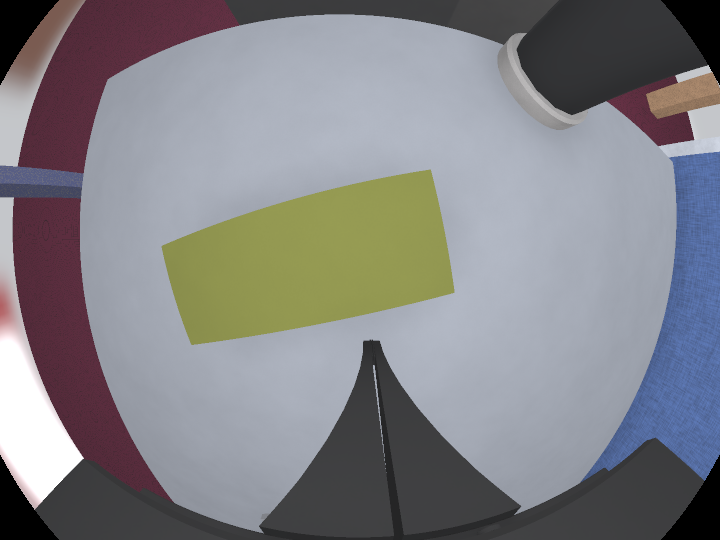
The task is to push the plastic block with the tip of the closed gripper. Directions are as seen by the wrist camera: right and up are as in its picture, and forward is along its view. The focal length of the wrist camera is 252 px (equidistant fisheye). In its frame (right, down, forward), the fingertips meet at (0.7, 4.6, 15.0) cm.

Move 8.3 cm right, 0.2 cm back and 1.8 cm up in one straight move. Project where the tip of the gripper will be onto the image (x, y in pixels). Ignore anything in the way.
(496, 311)

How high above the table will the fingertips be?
1.2 cm

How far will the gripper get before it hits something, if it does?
All the way
